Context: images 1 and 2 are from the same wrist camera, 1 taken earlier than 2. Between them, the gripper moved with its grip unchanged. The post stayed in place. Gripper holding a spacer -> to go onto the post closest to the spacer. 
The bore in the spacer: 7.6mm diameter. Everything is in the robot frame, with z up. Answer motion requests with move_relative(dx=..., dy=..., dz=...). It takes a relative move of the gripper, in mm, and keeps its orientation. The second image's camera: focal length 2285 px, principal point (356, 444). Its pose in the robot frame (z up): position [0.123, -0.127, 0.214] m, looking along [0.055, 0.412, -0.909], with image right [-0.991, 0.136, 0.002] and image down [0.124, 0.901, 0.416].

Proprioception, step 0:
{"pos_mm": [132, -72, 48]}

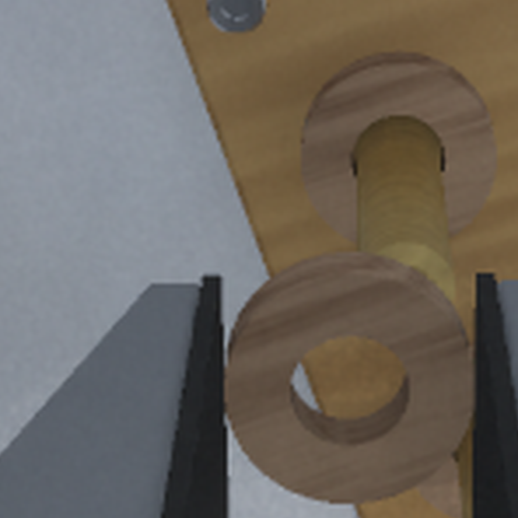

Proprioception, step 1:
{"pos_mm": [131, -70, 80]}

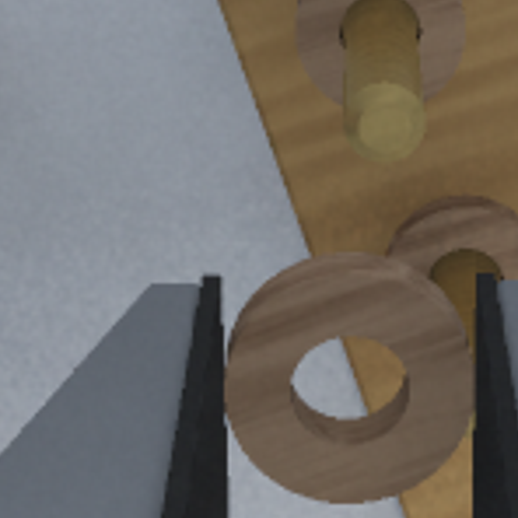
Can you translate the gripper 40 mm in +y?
move_relative(dx=0, dy=40, dz=0)
